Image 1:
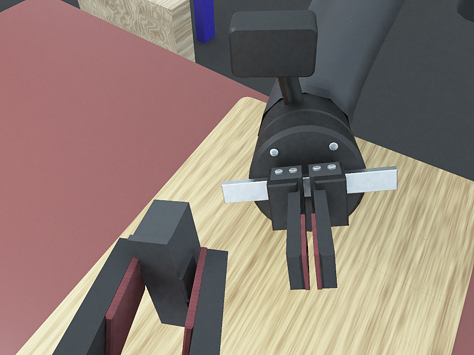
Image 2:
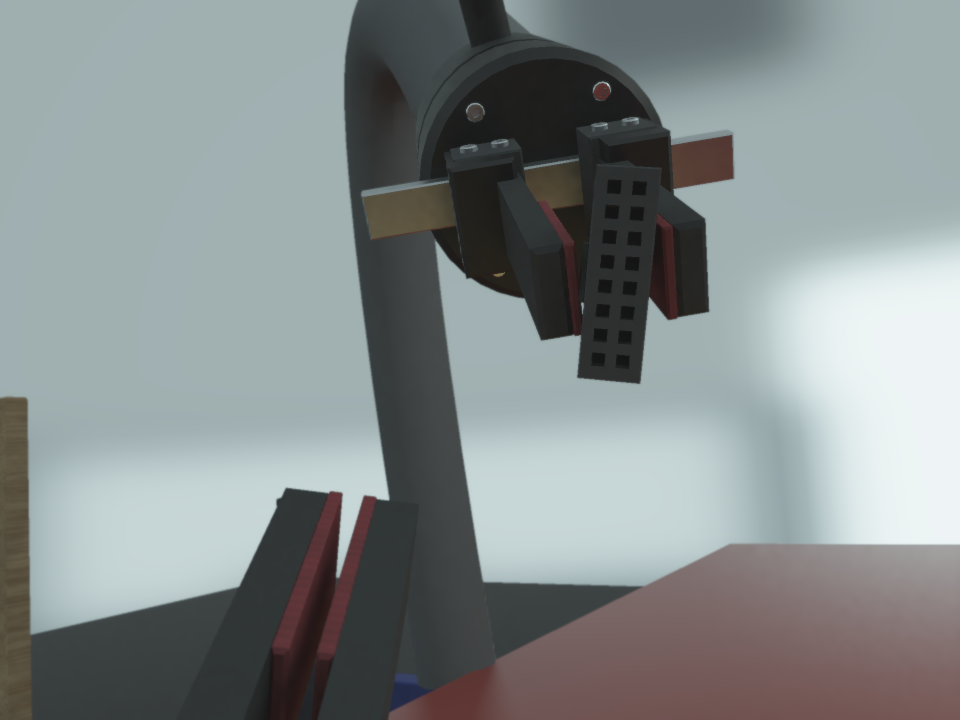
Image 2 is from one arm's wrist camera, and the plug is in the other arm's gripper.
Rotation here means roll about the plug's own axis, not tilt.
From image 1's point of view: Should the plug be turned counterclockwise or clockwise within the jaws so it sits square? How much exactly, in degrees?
Clockwise, 14°
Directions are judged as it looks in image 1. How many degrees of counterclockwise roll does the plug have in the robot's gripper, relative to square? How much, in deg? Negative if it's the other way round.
14
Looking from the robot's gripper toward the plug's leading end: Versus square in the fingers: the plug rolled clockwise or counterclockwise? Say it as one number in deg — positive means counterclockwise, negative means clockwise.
14
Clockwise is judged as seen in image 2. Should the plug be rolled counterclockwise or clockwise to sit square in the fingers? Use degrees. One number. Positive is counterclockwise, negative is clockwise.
14
